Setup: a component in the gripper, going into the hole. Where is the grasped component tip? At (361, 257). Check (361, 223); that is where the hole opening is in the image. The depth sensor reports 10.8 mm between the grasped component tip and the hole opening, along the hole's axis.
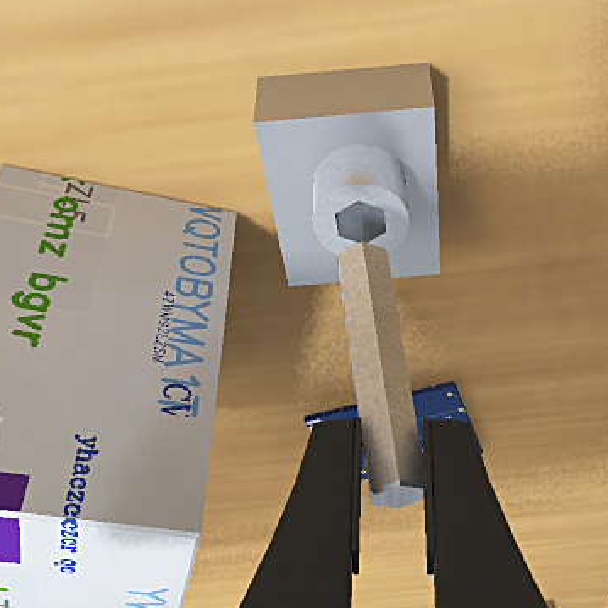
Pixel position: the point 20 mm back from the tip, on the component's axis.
(379, 368)

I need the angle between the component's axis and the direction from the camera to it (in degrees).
51

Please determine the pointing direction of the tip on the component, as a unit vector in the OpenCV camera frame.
[-0.13, -0.86, 0.49]

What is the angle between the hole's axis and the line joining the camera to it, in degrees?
39

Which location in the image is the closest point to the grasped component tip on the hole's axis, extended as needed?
(362, 268)

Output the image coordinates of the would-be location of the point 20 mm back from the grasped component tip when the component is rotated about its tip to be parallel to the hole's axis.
(364, 355)

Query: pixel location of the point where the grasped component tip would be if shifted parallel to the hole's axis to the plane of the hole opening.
(360, 211)

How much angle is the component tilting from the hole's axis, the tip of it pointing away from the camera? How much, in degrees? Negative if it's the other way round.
-9

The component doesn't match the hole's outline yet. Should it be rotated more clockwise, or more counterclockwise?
It should be rotated more counterclockwise.

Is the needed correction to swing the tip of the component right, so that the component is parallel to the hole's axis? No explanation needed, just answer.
yes

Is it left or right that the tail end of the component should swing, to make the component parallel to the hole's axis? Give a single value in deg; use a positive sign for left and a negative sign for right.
6

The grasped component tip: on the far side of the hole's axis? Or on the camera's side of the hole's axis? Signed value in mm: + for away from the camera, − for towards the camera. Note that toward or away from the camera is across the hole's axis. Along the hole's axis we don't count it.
-2.3

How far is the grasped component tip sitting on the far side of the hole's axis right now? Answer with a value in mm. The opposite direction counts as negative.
-2.3
